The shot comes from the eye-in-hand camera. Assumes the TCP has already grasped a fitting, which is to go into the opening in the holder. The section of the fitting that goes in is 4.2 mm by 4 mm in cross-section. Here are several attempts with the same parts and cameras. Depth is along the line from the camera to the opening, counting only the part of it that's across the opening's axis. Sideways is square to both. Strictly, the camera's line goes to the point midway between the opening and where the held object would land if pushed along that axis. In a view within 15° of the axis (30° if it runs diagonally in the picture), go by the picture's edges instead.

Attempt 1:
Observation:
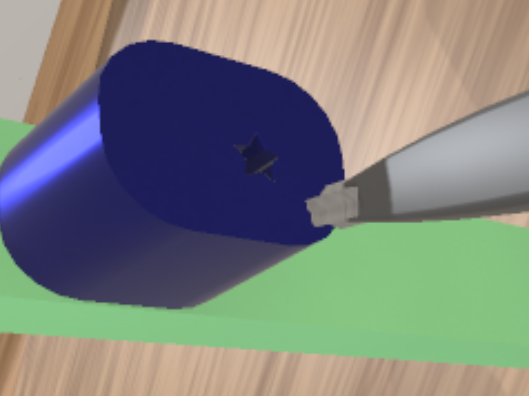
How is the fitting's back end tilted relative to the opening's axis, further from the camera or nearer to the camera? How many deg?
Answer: Nearer, 13°

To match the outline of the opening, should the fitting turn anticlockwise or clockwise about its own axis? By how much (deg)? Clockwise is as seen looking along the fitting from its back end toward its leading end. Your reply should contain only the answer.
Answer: Clockwise, 3°

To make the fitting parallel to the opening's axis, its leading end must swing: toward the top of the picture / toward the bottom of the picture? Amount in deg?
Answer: Down, 6°

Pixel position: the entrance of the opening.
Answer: (258, 157)

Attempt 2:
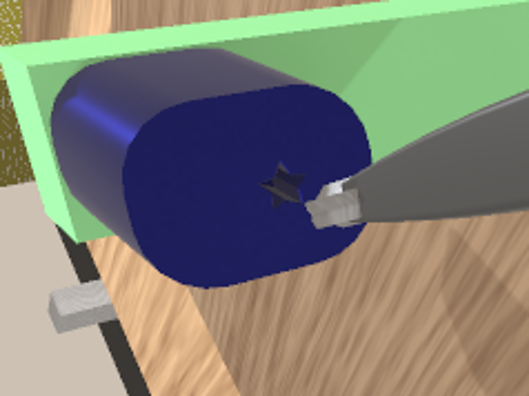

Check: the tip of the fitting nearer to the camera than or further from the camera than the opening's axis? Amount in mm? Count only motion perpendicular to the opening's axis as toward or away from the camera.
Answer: Nearer, 2 mm

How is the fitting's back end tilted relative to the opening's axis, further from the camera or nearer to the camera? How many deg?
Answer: Nearer, 9°

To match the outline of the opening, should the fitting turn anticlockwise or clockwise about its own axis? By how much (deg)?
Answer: Anticlockwise, 11°

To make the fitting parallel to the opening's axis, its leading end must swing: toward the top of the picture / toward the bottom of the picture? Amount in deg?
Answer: Up, 20°

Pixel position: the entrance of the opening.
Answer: (285, 187)

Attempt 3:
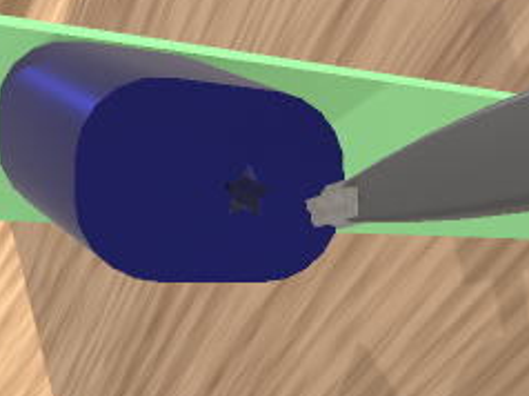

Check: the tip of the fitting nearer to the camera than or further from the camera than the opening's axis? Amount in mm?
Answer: Further, 3 mm

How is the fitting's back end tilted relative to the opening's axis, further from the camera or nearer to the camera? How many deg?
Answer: Nearer, 9°

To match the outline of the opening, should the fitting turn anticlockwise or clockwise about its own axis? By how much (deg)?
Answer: Anticlockwise, 2°

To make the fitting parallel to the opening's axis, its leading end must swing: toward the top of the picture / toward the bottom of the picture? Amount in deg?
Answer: Up, 19°

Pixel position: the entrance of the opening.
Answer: (247, 193)

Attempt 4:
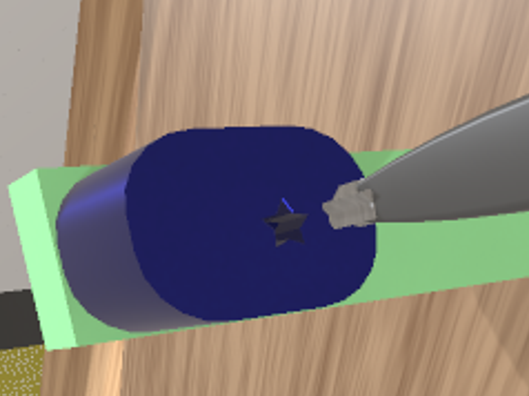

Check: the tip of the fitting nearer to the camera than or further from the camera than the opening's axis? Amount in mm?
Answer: 0 mm

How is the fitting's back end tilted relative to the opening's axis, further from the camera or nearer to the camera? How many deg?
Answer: 0°

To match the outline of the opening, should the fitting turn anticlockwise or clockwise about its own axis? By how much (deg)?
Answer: 0°

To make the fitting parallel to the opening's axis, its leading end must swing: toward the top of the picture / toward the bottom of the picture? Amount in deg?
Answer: 0°

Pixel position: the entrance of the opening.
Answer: (287, 224)
